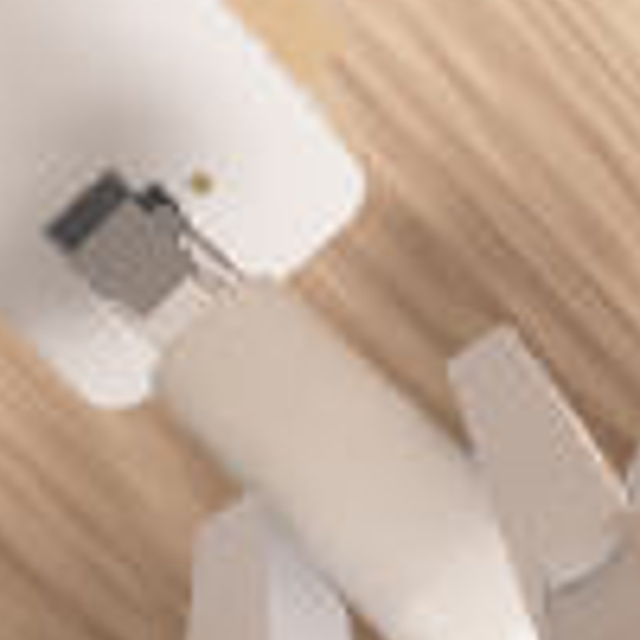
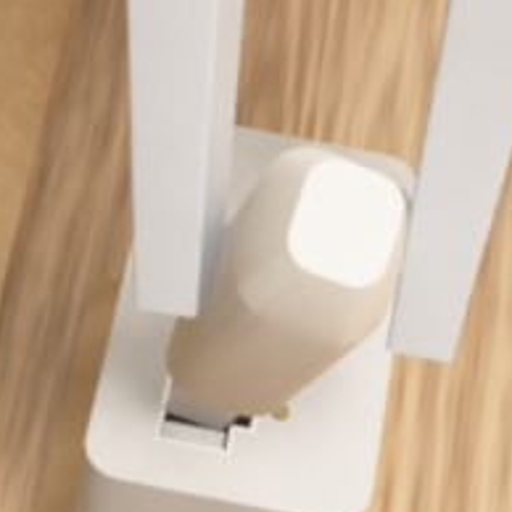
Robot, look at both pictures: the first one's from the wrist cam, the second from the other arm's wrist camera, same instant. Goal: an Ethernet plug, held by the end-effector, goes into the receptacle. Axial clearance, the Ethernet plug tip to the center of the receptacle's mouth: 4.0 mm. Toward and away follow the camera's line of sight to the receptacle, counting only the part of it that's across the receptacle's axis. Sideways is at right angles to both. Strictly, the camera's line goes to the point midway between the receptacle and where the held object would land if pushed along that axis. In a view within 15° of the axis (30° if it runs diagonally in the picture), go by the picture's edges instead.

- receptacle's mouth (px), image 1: (124, 249)
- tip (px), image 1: (128, 262)
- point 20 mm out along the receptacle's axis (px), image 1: (179, 351)
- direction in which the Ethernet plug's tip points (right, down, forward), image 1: [-0.56, -0.43, 0.71]
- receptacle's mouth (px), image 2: (202, 397)
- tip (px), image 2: (207, 370)
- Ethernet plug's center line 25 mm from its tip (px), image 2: (262, 312)
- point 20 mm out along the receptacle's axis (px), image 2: (227, 282)
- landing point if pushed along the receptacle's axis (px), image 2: (203, 391)
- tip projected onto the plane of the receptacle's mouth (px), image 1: (118, 243)
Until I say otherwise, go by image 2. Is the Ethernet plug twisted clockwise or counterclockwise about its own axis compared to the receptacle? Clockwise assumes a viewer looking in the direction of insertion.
clockwise
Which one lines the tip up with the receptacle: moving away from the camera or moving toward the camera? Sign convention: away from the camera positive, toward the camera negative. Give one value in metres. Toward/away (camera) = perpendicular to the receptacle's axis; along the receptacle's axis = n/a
-0.001
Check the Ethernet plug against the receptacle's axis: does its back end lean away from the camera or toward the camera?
toward
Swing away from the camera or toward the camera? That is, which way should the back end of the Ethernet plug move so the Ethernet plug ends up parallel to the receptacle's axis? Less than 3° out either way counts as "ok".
away
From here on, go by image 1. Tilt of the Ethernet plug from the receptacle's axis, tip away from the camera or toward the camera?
toward
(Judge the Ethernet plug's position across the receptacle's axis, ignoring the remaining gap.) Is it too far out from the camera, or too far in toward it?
Too far in toward the camera, 1 mm.
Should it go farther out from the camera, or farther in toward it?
Farther out from the camera, 1 mm.
